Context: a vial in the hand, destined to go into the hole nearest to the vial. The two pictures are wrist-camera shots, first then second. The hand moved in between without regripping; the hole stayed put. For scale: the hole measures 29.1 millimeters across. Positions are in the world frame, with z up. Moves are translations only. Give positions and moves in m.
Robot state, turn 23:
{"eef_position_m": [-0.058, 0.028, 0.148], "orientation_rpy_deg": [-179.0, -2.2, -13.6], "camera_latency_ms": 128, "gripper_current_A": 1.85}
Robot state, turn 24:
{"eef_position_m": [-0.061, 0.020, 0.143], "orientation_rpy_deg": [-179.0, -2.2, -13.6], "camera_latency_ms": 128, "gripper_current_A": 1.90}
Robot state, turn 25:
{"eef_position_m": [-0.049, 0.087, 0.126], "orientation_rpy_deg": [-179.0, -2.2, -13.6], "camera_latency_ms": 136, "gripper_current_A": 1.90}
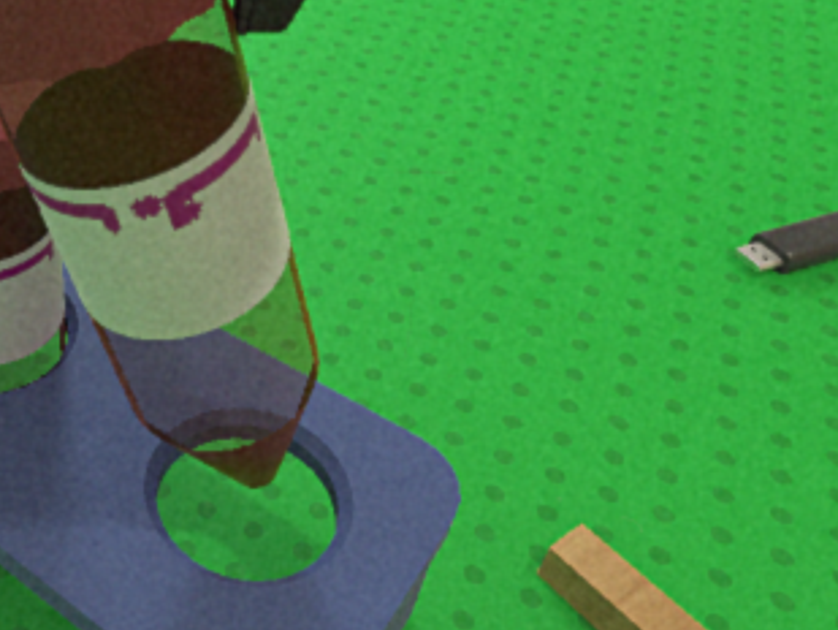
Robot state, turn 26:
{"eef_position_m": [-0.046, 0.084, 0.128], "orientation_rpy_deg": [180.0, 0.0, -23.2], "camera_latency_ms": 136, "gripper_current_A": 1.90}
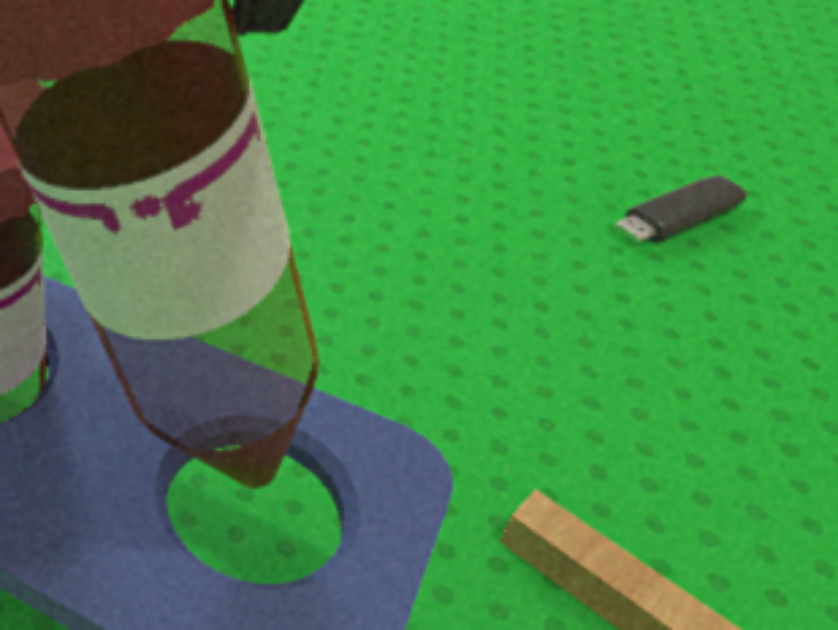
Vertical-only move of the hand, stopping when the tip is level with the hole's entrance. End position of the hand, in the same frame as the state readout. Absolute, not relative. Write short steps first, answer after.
Now at [-0.046, 0.084, 0.128]
Move by [0.000, 0.000, -0.005]
x: -0.046 + 0.000 = -0.046
y: 0.084 + 0.000 = 0.084
z: 0.128 - 0.005 = 0.123
Final answer: [-0.046, 0.084, 0.123]

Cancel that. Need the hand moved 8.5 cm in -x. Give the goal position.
[-0.131, 0.084, 0.128]

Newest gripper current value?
1.90 A

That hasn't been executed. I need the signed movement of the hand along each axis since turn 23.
[0.012, 0.056, -0.020]
